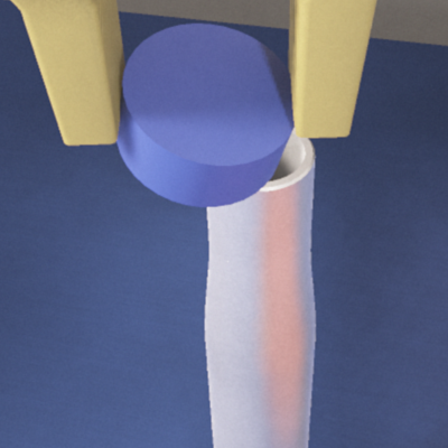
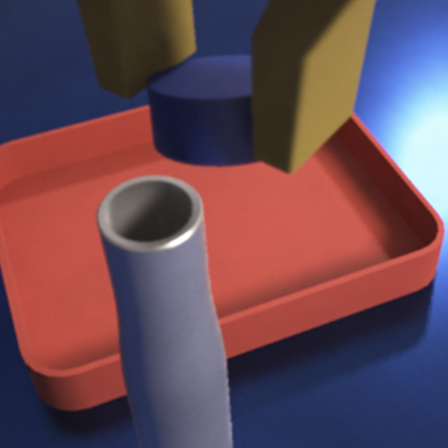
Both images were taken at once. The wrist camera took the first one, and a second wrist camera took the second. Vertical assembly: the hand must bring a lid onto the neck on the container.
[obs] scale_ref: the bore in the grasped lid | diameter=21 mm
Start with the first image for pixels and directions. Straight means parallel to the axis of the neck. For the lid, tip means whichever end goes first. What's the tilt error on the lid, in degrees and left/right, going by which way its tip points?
13° left

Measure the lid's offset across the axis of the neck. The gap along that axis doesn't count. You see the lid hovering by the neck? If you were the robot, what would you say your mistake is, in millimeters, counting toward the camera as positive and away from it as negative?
+11.6 mm

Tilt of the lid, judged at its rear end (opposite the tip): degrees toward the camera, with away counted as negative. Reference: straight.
15°

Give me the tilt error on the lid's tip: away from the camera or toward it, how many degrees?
Away from the camera, 15°

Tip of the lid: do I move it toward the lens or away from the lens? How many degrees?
Toward the lens, 15°

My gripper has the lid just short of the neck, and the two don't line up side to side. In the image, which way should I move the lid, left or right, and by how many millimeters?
Right, 9.8 mm
